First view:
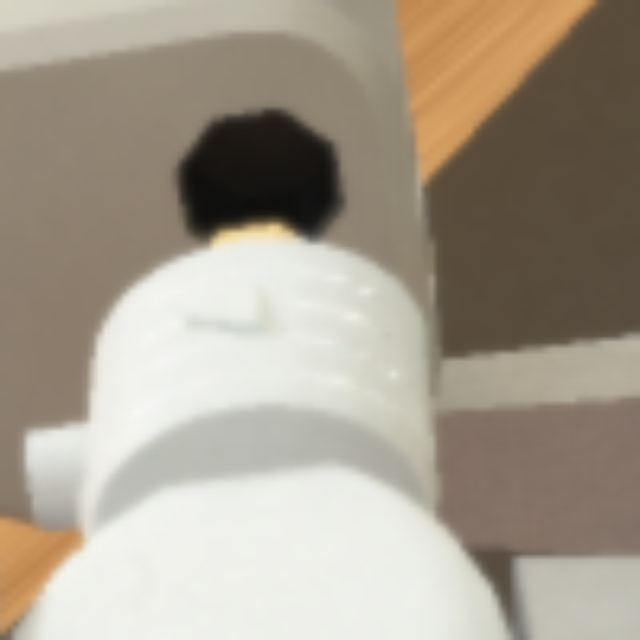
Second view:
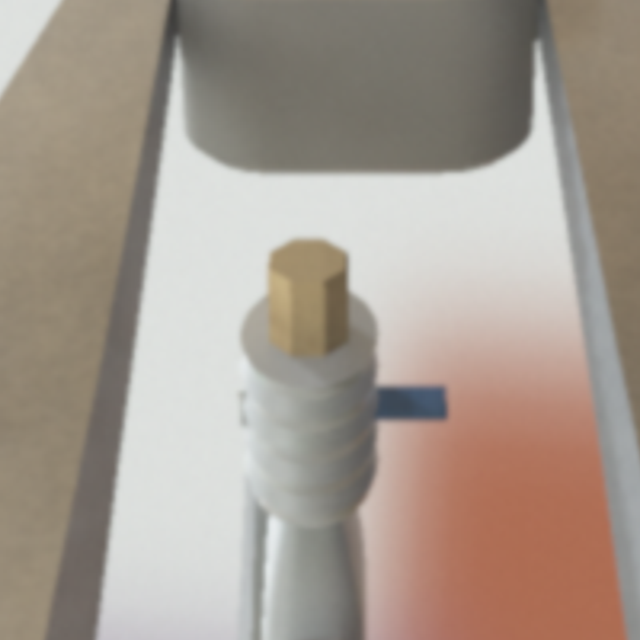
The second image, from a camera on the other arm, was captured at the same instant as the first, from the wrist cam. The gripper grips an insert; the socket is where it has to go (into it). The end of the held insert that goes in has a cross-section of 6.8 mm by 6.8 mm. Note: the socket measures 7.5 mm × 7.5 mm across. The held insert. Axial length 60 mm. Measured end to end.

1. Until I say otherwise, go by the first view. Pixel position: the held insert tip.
[260, 289]

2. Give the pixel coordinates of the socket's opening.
[260, 188]

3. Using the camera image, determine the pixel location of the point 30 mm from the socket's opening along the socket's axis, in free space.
[259, 464]

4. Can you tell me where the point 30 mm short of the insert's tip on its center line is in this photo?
[256, 602]

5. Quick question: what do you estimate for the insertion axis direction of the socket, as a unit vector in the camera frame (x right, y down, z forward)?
[0.03, -0.54, 0.84]

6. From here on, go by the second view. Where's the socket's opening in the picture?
[305, 135]

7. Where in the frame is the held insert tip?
[307, 259]

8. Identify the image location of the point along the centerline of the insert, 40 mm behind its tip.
[315, 614]

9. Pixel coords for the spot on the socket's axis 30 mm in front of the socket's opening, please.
[311, 428]

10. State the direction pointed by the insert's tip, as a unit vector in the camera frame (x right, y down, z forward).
[-0.01, -0.90, -0.44]

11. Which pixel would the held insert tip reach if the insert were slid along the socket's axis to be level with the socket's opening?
[305, 135]

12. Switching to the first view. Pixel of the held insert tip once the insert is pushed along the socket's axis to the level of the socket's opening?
[261, 187]

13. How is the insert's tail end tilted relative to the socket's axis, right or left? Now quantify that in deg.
0°

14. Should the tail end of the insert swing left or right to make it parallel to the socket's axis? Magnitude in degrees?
0°
